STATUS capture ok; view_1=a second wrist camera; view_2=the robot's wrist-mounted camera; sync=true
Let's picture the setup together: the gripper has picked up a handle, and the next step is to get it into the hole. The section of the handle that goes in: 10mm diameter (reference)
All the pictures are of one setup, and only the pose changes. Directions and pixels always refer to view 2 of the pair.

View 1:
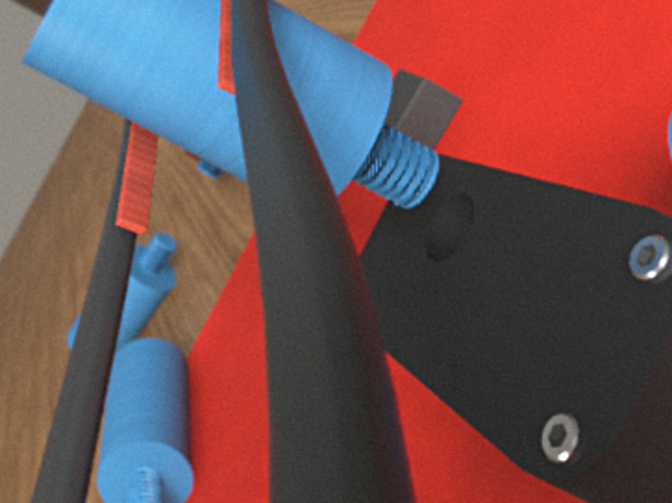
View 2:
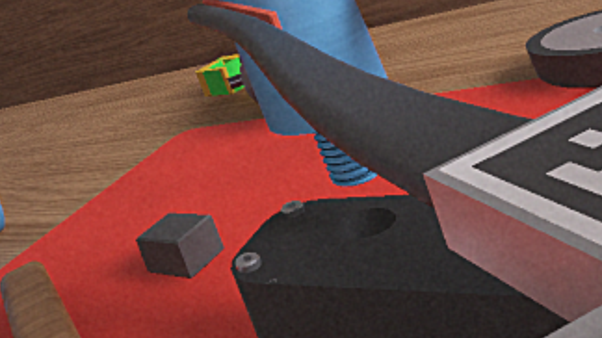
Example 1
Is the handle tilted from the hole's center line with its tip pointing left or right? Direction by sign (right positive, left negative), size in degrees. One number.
0

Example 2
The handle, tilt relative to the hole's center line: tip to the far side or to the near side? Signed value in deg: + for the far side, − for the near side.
0

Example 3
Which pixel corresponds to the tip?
(356, 175)

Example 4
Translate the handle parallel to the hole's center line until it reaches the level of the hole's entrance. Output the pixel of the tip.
(371, 211)

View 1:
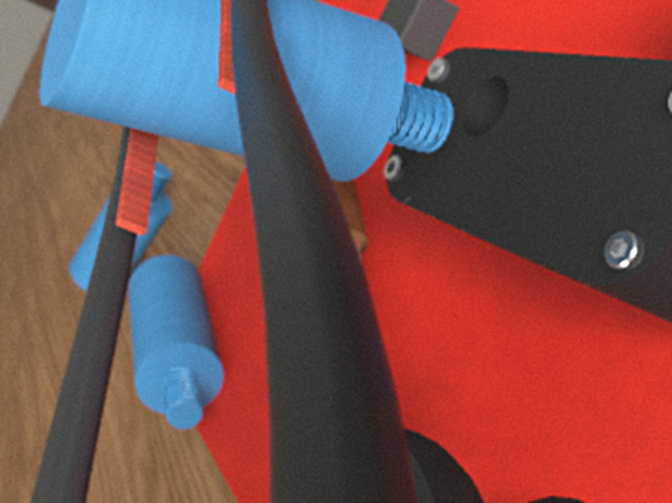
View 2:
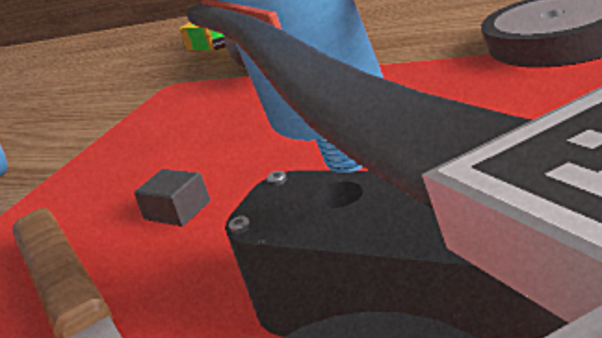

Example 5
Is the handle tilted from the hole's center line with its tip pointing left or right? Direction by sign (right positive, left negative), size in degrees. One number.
+2

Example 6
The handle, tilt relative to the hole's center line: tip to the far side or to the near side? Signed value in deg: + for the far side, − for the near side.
+9

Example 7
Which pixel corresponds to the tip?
(348, 159)

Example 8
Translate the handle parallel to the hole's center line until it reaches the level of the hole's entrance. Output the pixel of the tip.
(368, 215)

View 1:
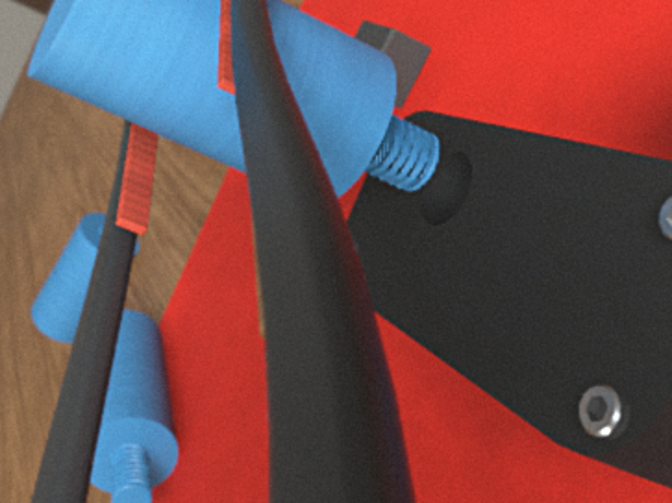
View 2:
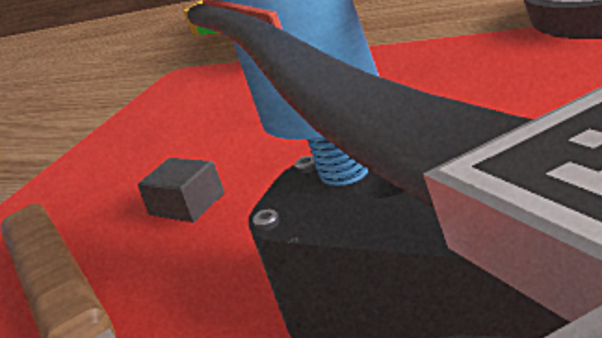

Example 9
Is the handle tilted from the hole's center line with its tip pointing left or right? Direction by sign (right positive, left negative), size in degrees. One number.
-1

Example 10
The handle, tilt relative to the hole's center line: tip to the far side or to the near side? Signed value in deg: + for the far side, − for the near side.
0

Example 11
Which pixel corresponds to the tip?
(344, 173)

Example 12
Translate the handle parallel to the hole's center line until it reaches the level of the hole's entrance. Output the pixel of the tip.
(344, 174)
